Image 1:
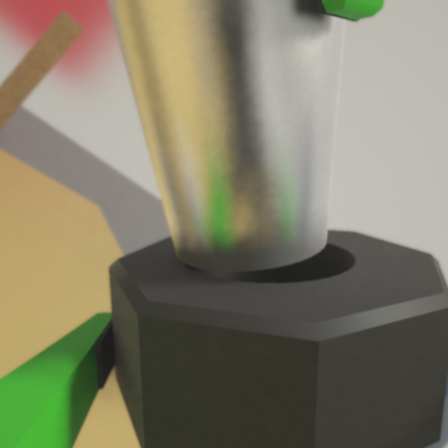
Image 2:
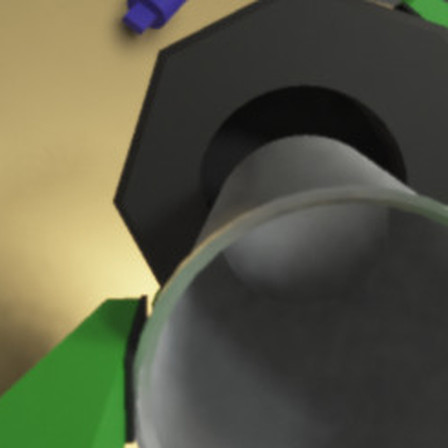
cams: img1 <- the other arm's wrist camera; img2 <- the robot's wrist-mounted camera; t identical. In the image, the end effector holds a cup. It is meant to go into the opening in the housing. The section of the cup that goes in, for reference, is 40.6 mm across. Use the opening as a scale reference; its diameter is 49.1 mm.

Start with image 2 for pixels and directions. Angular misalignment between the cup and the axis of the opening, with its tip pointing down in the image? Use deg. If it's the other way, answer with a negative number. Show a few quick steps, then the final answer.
Tip at (304, 223)
50 mm back along its center line: (330, 323)
If it were straight, that would be at (333, 289)
The difference has a component of 34.7 px down in the image
At about 5.92 px/mm, that's 34.7 / 5.92 = 5.9 mm
Its tail end leans asin(5.9 / 50) = 7° that way, so its tip points up in the image
=> -7

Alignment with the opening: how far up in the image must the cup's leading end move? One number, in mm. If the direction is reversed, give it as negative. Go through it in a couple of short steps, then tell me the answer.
Tip at (304, 223), opening at (303, 191)
Gap along the axis ≈ 4.6 mm
Pushed straight in, it lands at (302, 219)
Its miss has a component of 27.6 px down in the image
Scale that way ≈ 4.28 px/mm
Offset = 27.6 / 4.28 = 6.4 mm
=> 6.4
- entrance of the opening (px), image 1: (268, 254)
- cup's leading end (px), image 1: (251, 242)
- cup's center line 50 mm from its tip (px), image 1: (234, 45)
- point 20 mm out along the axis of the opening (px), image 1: (269, 184)
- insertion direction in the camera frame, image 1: [-0.02, 0.98, 0.21]
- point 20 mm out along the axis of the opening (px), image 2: (312, 208)
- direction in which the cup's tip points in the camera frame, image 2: [-0.08, -0.20, 0.98]
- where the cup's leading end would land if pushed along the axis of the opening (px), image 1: (251, 258)

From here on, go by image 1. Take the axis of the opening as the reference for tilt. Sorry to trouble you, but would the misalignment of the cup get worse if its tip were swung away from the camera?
Yes

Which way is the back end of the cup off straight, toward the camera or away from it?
Toward the camera, by 4°.

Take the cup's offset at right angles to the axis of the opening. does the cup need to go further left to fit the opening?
no

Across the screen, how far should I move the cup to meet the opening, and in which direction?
4.7 mm to the right
